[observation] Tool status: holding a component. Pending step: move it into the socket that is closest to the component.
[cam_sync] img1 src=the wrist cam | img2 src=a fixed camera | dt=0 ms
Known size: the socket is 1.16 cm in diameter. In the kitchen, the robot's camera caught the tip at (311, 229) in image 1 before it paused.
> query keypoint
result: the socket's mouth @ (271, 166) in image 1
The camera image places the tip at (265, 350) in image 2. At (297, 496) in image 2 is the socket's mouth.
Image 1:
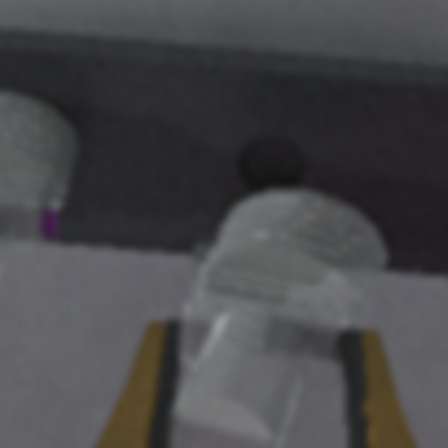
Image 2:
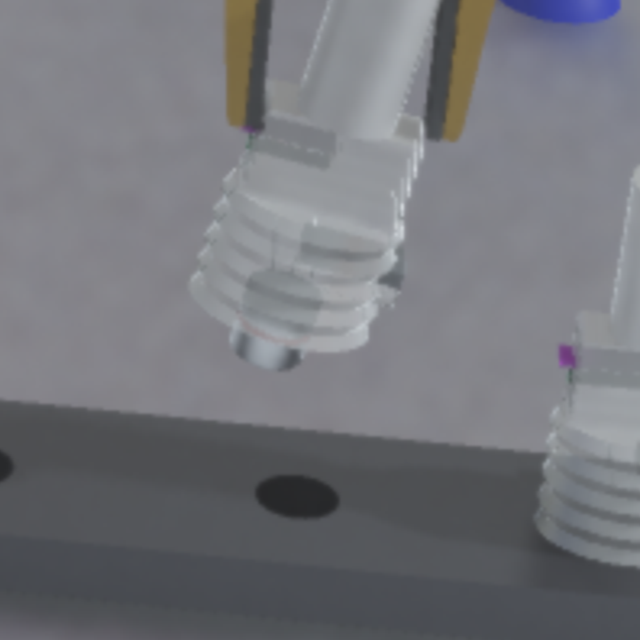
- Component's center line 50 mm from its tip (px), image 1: (237, 402)
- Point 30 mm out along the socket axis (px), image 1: (266, 254)
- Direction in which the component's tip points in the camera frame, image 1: [0.21, -0.38, 0.90]
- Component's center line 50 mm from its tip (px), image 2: (375, 26)
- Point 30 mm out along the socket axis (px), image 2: (320, 304)
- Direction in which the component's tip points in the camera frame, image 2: [-0.23, 0.84, 0.50]
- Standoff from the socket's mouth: 23 mm
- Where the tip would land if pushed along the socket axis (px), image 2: (248, 496)
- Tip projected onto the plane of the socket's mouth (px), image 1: (311, 163)
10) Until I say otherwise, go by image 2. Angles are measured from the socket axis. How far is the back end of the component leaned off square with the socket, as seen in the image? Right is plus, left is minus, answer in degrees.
11°
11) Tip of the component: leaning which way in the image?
Left
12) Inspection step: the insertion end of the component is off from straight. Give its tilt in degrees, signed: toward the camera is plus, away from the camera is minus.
-2°
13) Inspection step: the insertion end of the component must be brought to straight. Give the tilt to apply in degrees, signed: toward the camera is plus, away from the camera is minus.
2°
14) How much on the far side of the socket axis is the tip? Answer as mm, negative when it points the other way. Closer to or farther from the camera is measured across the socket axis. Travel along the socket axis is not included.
-1
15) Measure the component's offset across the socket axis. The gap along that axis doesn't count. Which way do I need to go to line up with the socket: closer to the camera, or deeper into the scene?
Deeper into the scene.
